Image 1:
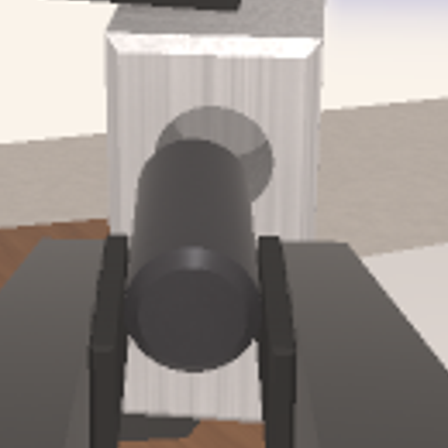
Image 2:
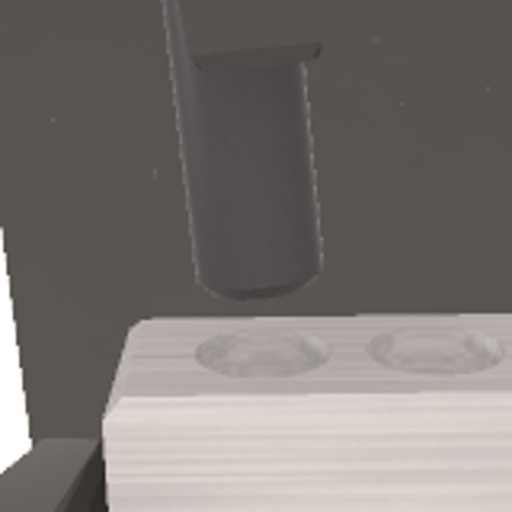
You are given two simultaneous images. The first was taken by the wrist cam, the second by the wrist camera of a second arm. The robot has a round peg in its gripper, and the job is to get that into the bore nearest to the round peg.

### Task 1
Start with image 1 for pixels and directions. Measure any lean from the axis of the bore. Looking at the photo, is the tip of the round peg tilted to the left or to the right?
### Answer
To the left.
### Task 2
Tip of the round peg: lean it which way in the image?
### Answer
Right
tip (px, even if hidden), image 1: [193, 187]
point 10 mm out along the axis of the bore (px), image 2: [261, 265]
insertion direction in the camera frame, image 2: [0.02, 0.93, 0.37]
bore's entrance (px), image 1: [213, 160]
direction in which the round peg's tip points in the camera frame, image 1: [0.08, -0.32, 0.94]
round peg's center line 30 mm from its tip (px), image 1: [192, 289]
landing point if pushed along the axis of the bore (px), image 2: [263, 357]
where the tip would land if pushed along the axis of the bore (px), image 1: [199, 160]
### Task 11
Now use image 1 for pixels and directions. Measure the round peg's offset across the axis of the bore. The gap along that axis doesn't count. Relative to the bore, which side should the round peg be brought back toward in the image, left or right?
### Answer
Right
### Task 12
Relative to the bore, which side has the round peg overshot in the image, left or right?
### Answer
Left
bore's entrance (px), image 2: [263, 351]
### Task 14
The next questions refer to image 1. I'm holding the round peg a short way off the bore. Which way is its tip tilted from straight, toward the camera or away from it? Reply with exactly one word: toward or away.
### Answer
away
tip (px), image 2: [261, 287]
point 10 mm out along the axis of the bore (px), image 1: [206, 194]
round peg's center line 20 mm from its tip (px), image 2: [240, 97]
